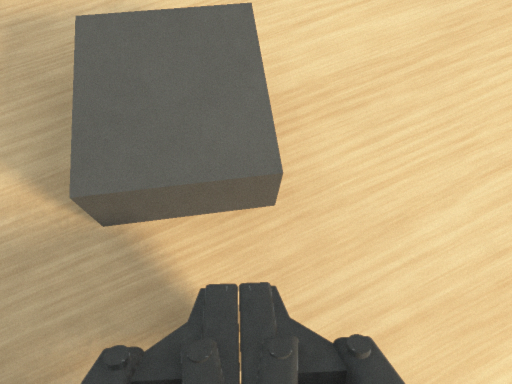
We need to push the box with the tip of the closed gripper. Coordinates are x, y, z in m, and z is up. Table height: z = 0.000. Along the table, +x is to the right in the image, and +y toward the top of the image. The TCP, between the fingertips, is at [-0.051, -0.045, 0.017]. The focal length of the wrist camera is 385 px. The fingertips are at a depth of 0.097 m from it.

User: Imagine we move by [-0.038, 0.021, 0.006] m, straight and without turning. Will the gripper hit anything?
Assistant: No

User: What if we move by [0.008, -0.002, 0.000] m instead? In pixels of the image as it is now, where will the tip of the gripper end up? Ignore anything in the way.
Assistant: [271, 331]

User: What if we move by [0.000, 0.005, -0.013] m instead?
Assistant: [239, 307]

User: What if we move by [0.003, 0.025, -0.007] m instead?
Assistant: [250, 232]
